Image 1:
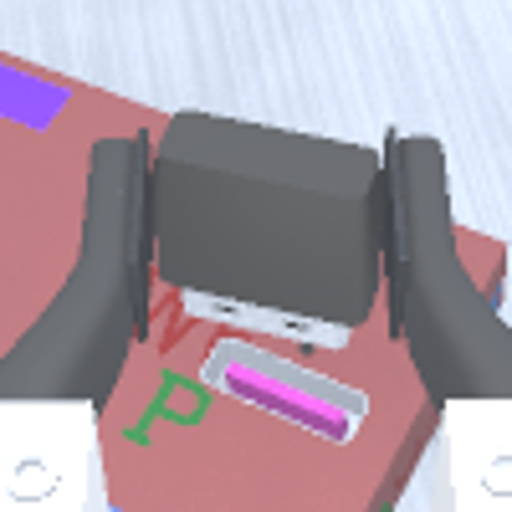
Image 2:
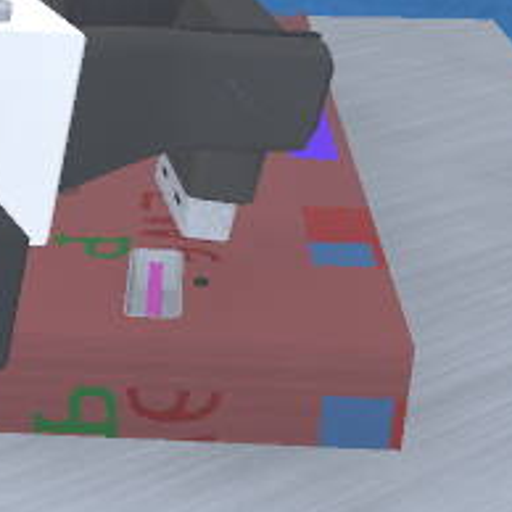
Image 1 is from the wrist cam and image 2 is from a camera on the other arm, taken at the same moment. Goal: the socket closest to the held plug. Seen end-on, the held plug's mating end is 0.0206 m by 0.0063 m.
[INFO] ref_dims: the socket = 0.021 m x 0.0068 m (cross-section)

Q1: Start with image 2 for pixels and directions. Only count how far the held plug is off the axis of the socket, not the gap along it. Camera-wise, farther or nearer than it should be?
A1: Farther
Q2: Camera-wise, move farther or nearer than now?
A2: Nearer
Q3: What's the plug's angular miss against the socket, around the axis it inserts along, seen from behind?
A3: 12 degrees counterclockwise
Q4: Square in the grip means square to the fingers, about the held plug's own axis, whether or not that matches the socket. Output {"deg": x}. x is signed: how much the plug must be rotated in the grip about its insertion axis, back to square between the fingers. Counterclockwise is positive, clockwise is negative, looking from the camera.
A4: {"deg": 18}
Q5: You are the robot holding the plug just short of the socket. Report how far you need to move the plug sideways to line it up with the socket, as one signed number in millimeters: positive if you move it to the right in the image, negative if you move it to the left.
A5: -4.2 mm
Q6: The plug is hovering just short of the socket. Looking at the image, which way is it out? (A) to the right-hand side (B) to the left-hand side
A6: A
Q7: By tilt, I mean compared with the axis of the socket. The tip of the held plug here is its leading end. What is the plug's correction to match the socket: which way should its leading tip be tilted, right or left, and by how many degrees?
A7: Right, 10 degrees
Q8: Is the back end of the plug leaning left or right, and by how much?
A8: Right, 10°
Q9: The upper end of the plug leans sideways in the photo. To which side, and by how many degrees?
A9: Right, 10°
